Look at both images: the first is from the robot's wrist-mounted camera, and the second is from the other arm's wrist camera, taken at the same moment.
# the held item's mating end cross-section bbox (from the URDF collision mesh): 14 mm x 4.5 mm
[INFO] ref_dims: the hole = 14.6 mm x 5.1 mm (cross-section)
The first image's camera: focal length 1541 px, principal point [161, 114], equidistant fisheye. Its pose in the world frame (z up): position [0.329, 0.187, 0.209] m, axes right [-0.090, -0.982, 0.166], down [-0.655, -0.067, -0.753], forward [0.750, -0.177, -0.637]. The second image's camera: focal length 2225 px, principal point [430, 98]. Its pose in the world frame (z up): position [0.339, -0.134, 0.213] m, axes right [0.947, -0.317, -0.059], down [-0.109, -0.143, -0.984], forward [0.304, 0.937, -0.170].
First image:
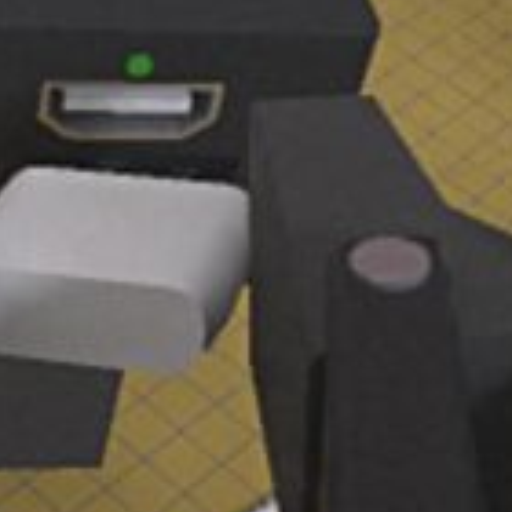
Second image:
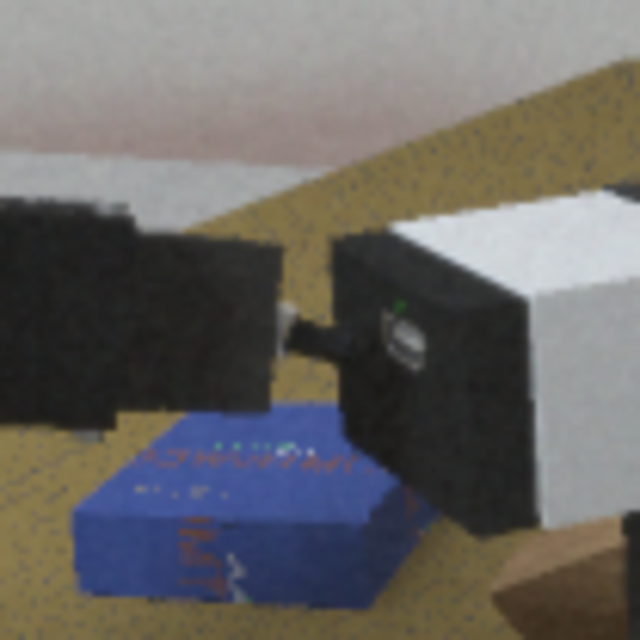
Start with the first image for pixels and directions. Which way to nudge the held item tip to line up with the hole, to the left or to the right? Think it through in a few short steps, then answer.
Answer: Tip at [159, 175], hole at [129, 111]
Gap along the axis ≈ 8.6 mm
Pushed straight in, it lands at [142, 107]
Its miss has a component of 13.7 px to the right
Scale that way ≈ 11.47 px/mm
Offset = 13.7 / 11.47 = 1.2 mm
Answer: left

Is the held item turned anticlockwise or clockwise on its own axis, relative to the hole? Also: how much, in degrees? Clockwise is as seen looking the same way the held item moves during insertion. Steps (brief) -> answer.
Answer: Across its tip, its midline runs from [78, 167] to [242, 183]
Matched to the hole, that would run from [79, 154] to [240, 196]
So it's rolled about 10° anticlockwise
Answer: anticlockwise, 10°

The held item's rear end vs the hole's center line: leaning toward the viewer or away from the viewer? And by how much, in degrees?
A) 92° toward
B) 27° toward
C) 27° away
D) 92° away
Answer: B

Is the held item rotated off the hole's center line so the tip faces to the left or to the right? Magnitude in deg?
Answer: right, 18°
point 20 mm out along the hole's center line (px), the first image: [169, 279]
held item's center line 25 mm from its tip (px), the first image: [77, 304]
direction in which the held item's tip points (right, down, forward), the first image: [0.22, -0.32, 0.92]
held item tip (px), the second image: [350, 350]
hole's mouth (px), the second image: [403, 341]
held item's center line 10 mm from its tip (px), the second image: [283, 332]
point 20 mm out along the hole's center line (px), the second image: [273, 364]
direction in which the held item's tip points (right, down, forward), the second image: [0.97, 0.26, -0.02]
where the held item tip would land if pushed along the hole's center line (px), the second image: [406, 340]
